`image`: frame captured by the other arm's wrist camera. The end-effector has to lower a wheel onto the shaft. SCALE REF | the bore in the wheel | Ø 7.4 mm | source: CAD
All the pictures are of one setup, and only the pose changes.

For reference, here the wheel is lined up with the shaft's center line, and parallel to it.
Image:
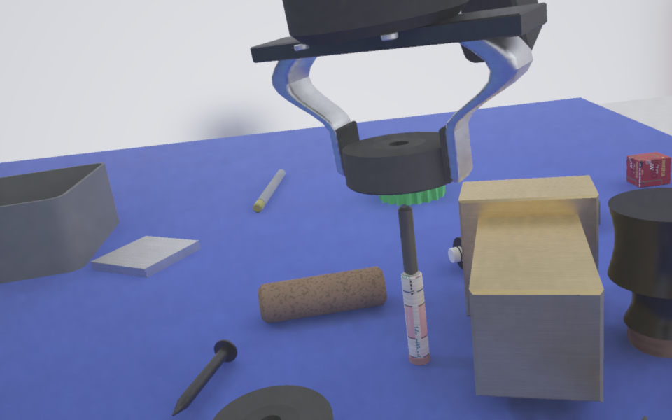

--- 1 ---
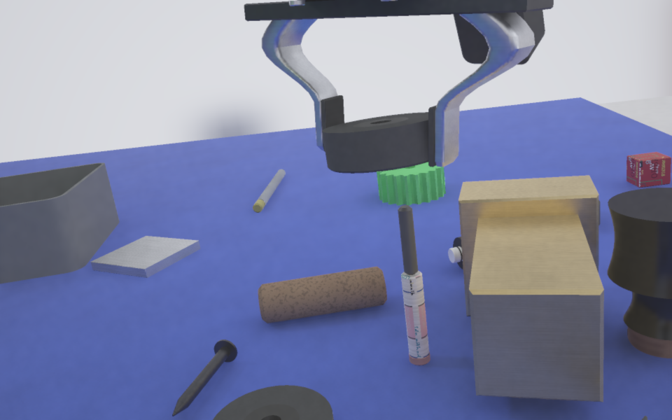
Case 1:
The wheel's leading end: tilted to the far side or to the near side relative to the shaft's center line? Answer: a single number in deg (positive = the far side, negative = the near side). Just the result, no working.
-3

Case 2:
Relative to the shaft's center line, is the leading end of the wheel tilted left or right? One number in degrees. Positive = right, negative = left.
1

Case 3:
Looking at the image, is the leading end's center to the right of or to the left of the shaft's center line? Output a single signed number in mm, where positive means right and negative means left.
-5.1

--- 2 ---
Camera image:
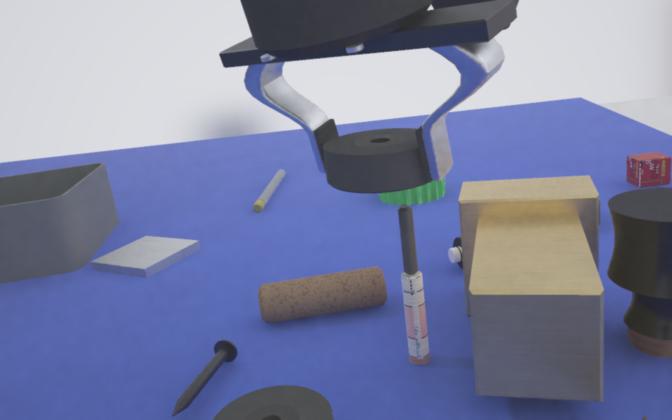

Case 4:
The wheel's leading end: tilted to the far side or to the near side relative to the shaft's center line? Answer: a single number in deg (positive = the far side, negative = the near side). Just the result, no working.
2

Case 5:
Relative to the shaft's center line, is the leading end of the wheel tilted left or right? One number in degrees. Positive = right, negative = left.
-2

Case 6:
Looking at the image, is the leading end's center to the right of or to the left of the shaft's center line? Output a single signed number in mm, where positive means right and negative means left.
-6.8

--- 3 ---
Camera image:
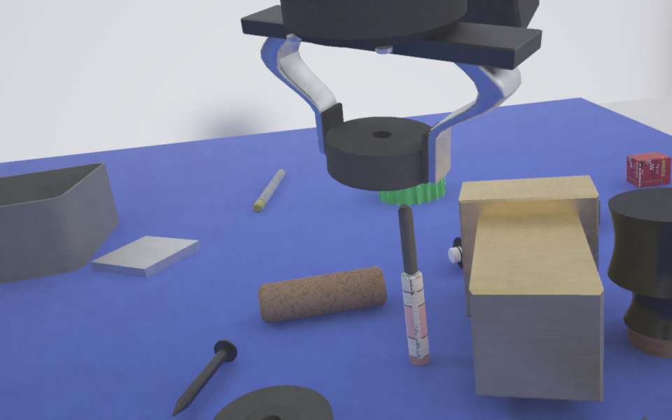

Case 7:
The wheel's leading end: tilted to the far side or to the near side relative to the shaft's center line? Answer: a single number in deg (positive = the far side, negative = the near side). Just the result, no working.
10

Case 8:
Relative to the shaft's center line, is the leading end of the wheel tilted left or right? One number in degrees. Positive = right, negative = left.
-6

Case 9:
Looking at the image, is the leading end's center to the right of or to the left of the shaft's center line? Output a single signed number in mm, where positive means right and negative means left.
-7.2

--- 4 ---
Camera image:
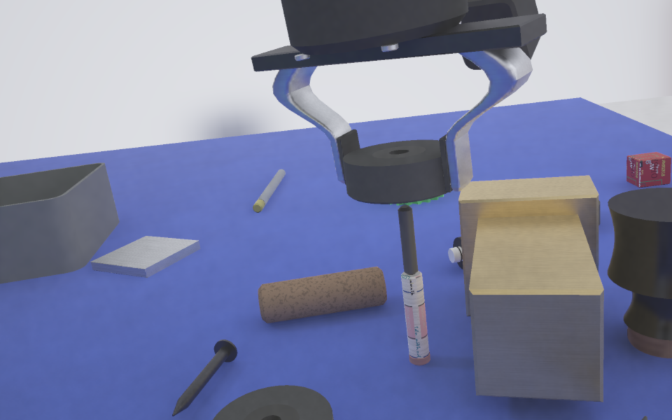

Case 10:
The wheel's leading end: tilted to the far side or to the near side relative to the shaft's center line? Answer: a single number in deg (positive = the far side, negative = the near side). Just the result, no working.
0

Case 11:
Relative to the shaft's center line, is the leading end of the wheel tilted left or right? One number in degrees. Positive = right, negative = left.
0

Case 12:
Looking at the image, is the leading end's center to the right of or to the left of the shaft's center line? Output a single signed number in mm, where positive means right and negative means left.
-0.1

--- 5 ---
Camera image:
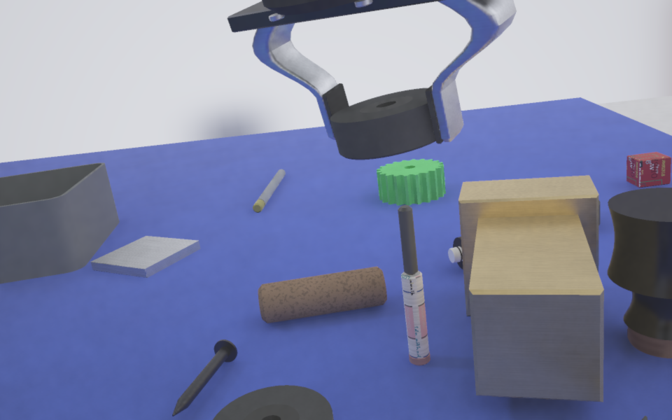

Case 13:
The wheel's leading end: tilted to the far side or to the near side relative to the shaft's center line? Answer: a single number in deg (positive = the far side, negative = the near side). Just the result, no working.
3

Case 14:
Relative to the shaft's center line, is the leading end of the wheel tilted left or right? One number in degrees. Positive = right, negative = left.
7

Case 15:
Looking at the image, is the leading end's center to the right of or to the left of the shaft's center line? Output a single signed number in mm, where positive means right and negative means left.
-1.3

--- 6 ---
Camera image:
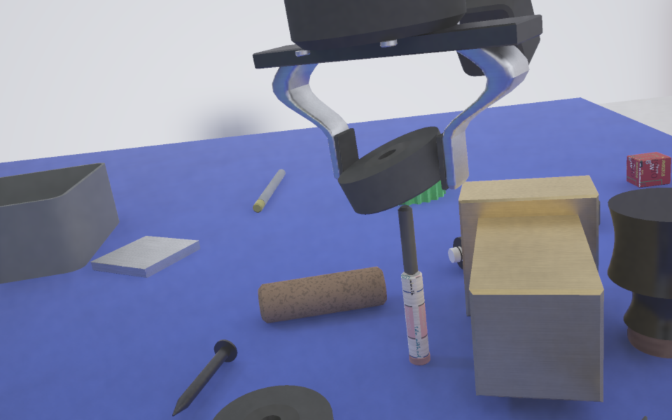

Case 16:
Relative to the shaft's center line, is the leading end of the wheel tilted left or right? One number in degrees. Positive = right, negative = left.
21

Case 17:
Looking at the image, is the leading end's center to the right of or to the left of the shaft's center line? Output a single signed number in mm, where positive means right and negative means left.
0.4
